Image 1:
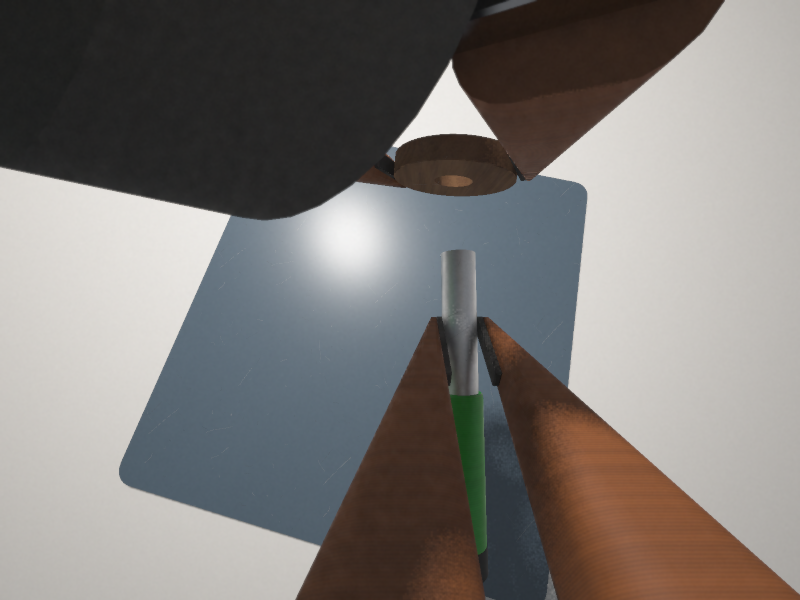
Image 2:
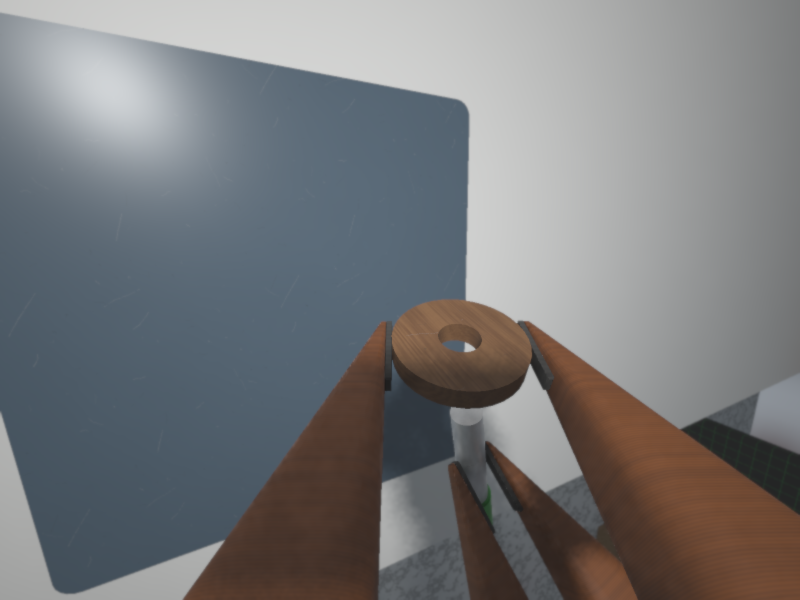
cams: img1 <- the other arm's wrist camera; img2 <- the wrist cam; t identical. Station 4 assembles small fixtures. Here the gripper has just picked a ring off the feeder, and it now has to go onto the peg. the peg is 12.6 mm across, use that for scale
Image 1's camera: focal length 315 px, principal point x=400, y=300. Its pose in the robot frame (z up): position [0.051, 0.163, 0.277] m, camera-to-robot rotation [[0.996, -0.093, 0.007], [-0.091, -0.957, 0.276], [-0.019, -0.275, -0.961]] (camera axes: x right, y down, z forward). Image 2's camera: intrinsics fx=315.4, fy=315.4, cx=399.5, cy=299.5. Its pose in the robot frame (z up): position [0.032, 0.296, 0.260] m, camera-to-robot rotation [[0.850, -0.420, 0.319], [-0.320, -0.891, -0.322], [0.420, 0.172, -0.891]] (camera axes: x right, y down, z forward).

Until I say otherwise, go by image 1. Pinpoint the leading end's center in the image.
x=453, y=181

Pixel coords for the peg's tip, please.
x=457, y=253

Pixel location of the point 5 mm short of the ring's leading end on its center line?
x=454, y=167

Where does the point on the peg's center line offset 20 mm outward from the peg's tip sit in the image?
x=456, y=201

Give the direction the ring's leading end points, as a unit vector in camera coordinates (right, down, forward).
[-0.08, 0.99, 0.09]

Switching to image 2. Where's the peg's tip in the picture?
x=466, y=412

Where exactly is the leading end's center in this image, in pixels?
x=457, y=354

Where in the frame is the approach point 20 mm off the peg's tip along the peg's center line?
x=462, y=372

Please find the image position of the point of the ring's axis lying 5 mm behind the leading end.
x=458, y=343

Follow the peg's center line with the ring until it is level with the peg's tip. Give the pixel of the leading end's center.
x=463, y=412

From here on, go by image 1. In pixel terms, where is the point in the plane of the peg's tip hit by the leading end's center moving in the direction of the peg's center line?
x=454, y=254

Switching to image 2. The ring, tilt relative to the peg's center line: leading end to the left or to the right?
Left

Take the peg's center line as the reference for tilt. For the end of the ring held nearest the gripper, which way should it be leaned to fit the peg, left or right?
left

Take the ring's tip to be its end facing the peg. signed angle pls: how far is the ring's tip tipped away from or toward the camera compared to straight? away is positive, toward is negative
+6.1°

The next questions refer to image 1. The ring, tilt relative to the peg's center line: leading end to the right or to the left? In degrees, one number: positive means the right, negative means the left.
-6.7

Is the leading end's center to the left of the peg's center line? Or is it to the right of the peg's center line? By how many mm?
1.2 mm left

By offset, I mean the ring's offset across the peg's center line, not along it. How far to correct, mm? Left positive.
-1.2 mm
